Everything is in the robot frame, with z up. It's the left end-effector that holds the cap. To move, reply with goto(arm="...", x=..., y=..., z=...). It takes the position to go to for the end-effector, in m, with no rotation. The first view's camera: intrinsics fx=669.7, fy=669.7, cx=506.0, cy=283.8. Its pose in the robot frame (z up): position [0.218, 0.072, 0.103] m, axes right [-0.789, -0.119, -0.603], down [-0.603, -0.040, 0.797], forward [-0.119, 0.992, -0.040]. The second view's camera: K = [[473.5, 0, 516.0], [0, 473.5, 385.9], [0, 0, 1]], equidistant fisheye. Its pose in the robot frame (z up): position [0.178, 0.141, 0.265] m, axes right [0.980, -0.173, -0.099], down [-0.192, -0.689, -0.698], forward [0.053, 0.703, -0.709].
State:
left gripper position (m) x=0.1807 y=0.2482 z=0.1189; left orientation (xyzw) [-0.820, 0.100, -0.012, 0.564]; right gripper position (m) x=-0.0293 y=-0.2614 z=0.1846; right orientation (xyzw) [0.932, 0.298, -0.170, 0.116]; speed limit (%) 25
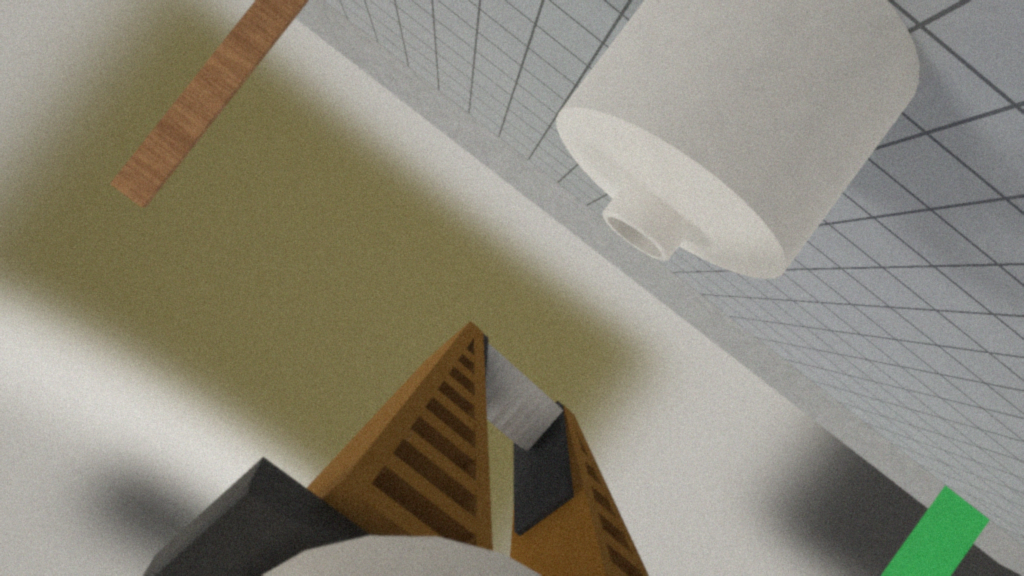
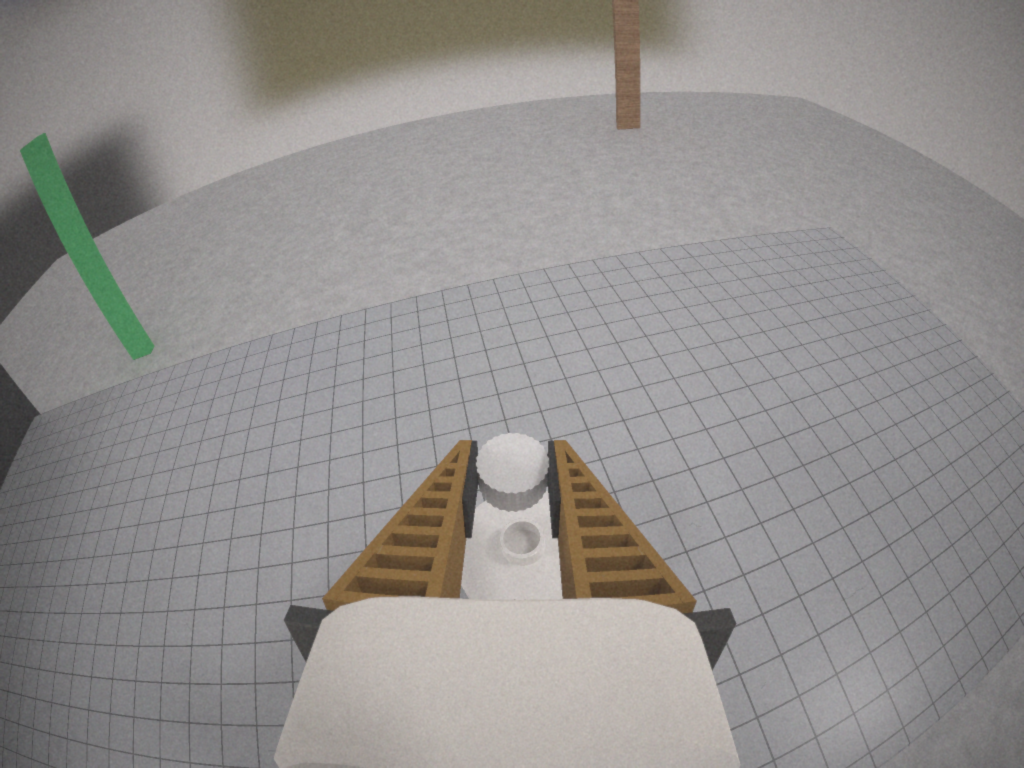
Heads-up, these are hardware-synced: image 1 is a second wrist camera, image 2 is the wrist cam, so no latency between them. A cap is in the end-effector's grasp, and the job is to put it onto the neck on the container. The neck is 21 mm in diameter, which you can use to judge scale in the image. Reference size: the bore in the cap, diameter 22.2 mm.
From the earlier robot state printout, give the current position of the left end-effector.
x=0.1807 y=0.2482 z=0.1189

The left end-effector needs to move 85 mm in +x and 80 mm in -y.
goto(arm="left", x=0.2657, y=0.1682, z=0.1189)

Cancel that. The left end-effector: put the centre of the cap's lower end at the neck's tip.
goto(arm="left", x=0.1796, y=0.2469, z=0.0730)
